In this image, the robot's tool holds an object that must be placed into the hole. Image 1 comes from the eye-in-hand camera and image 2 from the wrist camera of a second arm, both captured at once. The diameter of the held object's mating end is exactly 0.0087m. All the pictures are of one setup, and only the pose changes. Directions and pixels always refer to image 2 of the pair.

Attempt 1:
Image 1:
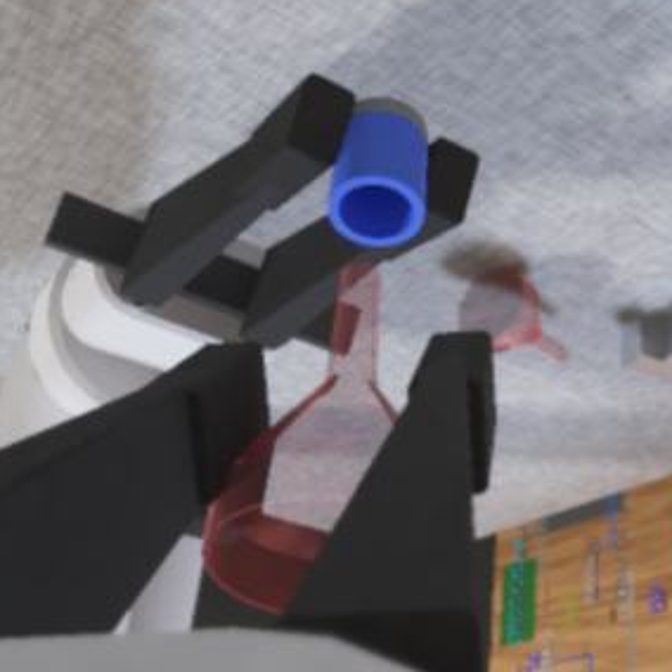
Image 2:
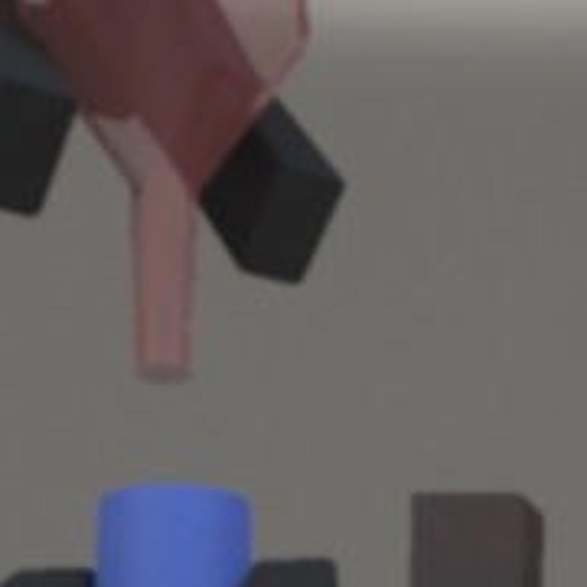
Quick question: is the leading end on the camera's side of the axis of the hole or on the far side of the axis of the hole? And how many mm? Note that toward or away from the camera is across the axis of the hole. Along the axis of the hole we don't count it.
camera's side, 0.4 mm

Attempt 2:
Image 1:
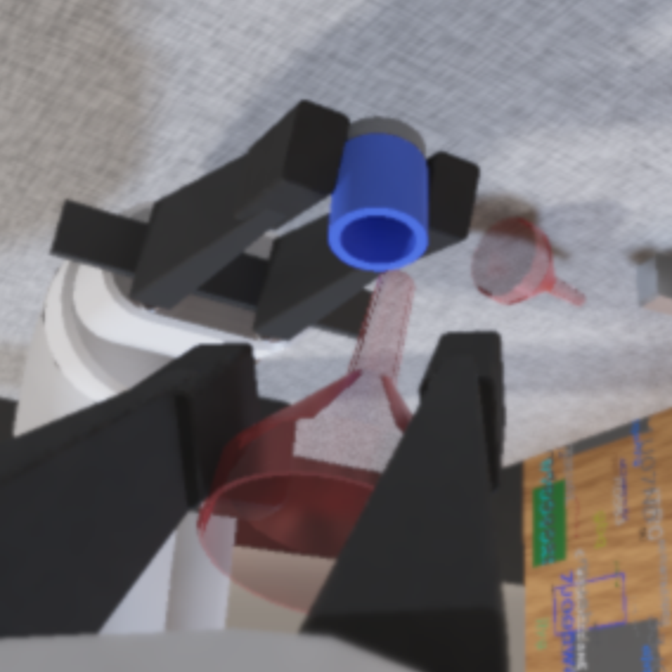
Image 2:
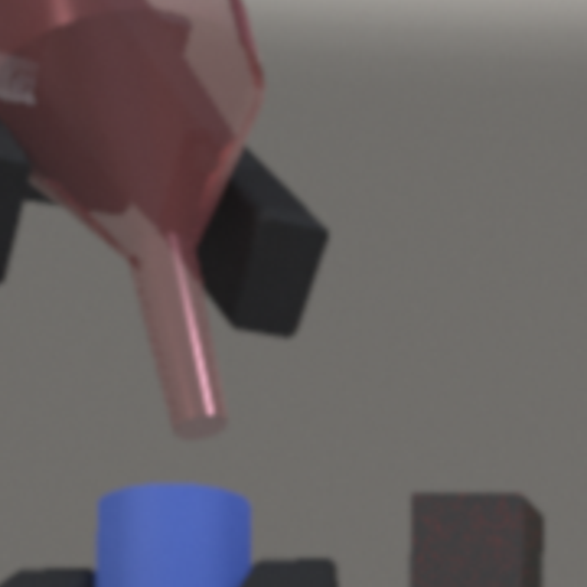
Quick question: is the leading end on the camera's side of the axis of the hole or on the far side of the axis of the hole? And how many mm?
far side, 1.5 mm

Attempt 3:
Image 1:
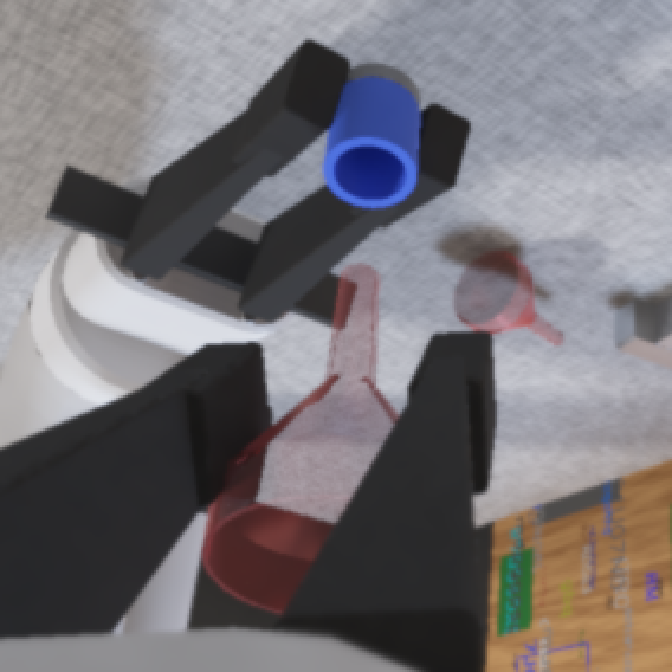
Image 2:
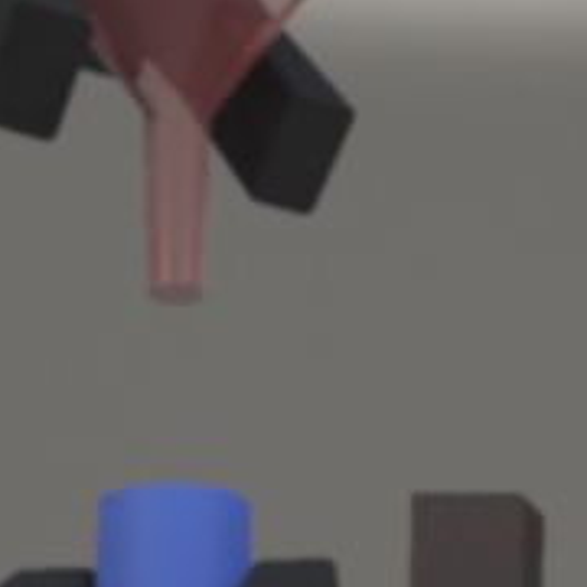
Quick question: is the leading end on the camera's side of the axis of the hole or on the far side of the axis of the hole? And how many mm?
0.0 mm

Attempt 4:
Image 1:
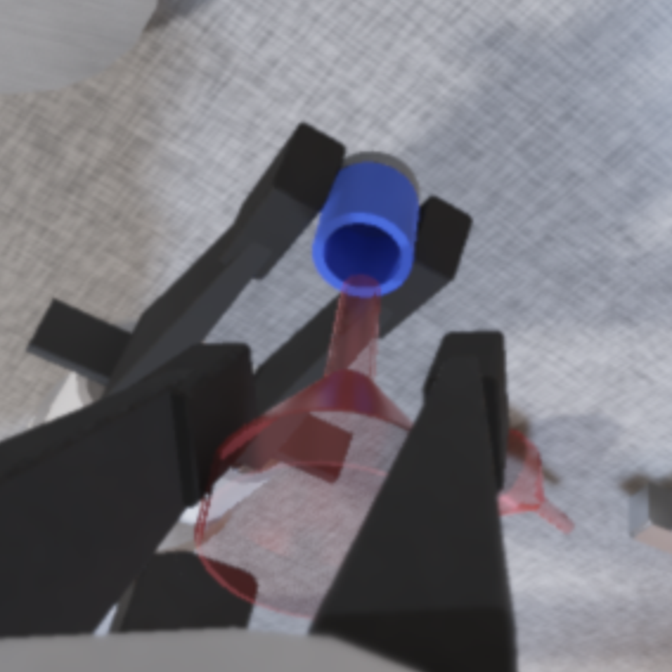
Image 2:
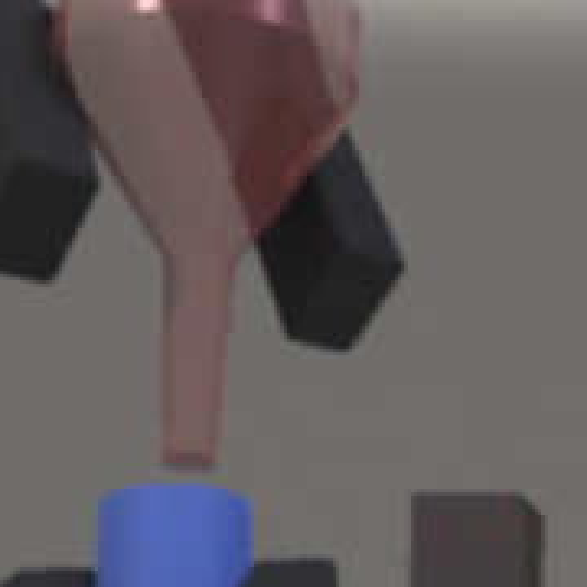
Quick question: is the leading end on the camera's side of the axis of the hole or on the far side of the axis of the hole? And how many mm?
camera's side, 4.5 mm
